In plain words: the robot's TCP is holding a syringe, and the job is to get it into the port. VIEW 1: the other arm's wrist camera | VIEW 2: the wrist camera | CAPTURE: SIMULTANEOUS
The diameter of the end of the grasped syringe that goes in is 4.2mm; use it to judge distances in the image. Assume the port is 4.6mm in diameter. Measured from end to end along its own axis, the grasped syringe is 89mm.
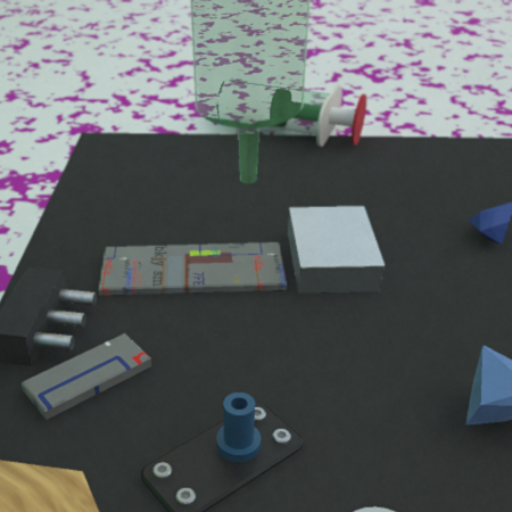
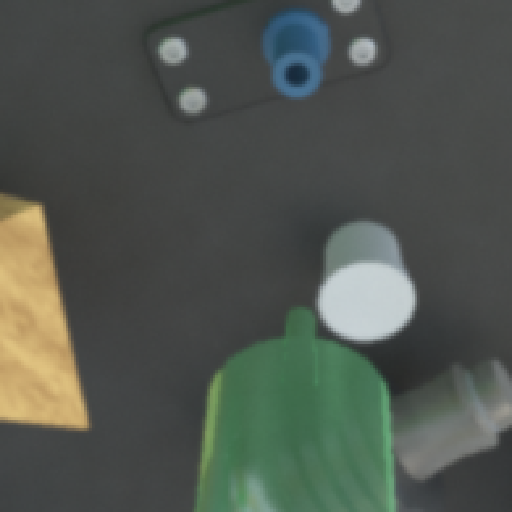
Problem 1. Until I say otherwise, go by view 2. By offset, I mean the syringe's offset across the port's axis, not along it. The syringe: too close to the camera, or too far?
Too far
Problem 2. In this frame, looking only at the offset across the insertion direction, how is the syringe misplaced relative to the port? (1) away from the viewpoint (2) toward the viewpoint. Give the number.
1
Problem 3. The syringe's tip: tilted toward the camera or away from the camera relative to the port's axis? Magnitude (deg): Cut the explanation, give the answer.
toward, 2°
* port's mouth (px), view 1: (239, 403)
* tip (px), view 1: (248, 179)
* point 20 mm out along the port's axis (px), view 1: (240, 348)
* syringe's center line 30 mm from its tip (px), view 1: (249, 26)
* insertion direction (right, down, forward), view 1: [0.02, 0.75, 0.66]
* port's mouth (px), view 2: (296, 74)
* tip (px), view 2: (301, 318)
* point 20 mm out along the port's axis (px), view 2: (297, 125)
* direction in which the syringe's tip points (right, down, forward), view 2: [0.03, -0.59, 0.80]
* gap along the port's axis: 68 mm
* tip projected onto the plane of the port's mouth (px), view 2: (296, 87)
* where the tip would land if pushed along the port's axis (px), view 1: (242, 409)
